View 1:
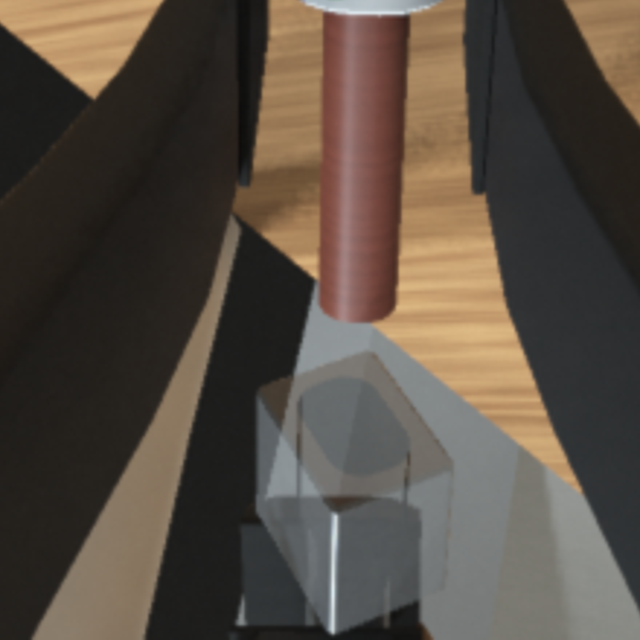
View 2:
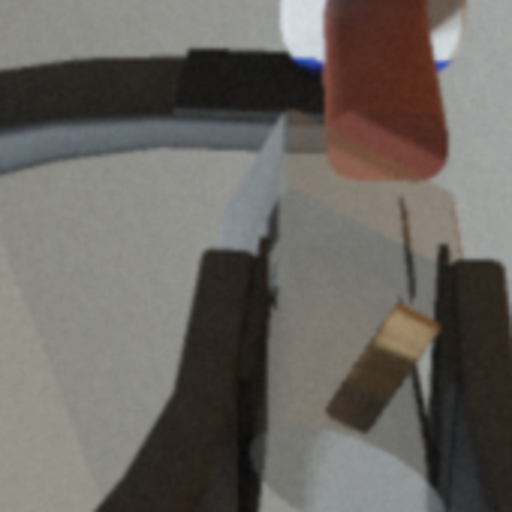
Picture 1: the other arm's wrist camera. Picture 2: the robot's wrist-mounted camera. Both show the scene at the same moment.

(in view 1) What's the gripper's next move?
Roll the held piece 28° counterclockwise, as seen from its tail end. Shift the held piece 3.9 mm to the far side. Then push it straight on.
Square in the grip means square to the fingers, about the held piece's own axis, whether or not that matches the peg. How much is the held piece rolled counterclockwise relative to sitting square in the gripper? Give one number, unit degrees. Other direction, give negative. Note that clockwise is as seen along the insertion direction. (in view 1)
-28
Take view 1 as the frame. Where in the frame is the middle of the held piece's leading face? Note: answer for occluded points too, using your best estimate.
(353, 424)
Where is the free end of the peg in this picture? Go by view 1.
(358, 279)
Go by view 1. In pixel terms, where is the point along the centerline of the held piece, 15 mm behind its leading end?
(348, 568)
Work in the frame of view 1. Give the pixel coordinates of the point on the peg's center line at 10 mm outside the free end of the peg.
(355, 383)
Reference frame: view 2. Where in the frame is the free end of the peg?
(387, 146)
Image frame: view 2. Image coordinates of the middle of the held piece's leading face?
(337, 206)
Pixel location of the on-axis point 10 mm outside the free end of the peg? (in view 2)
(394, 206)
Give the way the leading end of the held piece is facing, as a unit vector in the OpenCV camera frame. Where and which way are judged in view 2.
[-0.03, -0.51, 0.86]
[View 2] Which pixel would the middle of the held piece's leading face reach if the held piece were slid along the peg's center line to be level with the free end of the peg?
(334, 145)
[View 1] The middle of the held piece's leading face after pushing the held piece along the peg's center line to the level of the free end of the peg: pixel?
(356, 316)
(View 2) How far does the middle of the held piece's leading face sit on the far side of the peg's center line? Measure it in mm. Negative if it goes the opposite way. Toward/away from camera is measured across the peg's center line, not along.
-0.4
